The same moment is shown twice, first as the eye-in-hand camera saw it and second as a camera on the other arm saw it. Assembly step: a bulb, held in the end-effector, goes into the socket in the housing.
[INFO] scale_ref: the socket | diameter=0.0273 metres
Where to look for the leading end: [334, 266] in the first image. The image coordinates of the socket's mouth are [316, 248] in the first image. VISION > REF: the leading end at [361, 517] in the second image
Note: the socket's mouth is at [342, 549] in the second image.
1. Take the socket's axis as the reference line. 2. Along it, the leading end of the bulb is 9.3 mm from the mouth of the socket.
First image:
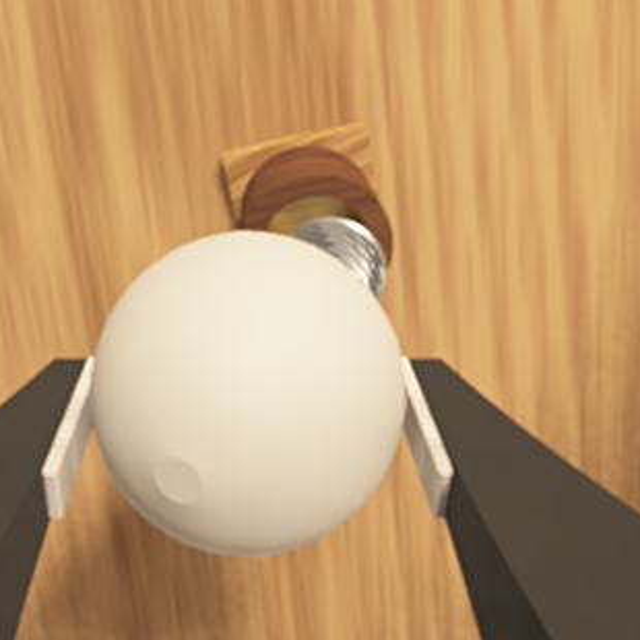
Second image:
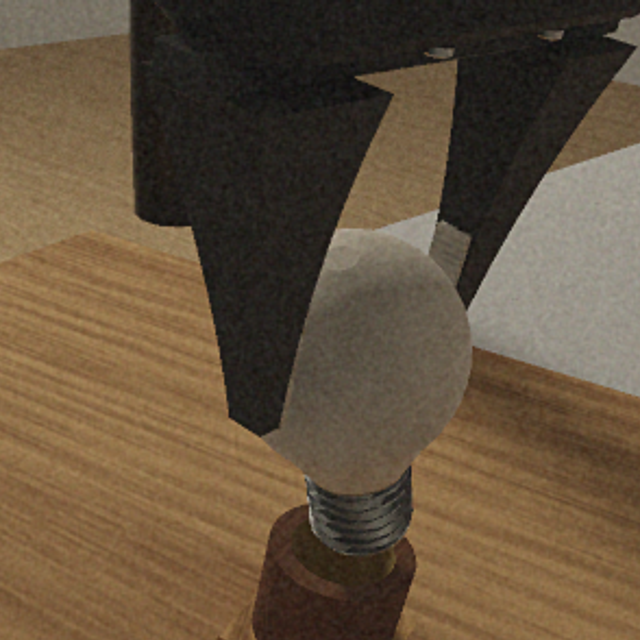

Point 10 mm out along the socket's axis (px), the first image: [320, 264]
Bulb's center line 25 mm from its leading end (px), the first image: [303, 308]
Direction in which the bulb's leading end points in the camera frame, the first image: [0.36, -0.29, 0.88]
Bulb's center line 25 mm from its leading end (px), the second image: [356, 453]
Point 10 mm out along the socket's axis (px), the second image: [351, 519]
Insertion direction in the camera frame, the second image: [-0.14, 0.77, 0.62]
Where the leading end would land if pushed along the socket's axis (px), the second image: [353, 545]
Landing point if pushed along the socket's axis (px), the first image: [330, 251]

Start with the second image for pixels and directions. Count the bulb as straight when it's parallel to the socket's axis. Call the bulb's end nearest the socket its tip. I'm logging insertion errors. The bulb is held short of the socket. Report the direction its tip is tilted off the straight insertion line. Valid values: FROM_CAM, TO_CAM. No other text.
FROM_CAM

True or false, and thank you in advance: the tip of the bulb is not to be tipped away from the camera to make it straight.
True

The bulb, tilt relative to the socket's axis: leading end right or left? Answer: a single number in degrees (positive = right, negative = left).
12

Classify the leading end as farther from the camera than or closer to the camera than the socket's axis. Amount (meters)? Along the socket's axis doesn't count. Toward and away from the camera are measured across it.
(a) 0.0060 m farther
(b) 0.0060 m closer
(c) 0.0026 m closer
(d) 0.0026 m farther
d

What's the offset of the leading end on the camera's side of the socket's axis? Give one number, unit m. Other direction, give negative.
-0.0026
